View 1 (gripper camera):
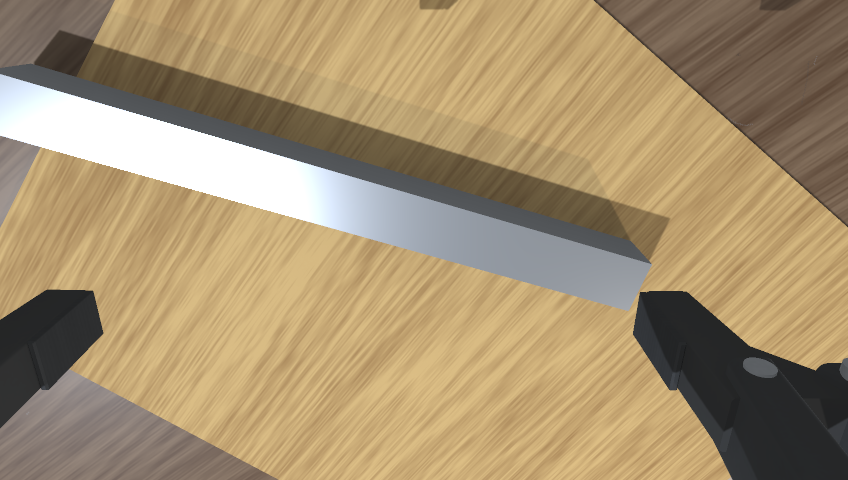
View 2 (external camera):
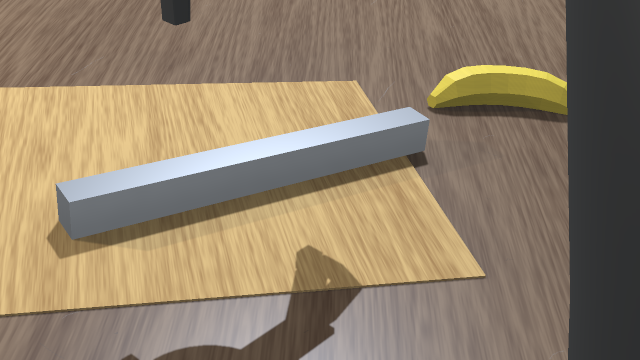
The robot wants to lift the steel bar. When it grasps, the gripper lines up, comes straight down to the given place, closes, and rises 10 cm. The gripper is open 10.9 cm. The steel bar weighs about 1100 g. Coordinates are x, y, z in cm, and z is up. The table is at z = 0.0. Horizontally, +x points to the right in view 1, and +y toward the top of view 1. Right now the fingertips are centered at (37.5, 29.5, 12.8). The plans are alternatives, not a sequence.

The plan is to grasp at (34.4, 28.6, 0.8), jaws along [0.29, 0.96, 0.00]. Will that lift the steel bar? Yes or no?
Yes

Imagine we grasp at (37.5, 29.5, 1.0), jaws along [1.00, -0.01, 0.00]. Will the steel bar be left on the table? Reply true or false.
true

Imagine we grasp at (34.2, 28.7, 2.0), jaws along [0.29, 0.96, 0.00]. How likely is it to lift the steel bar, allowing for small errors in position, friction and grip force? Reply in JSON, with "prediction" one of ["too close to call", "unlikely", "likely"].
{"prediction": "too close to call"}

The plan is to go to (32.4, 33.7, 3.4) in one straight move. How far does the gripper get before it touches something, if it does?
All the way

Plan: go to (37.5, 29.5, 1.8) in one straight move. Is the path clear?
No.

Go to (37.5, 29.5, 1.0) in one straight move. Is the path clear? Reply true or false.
false
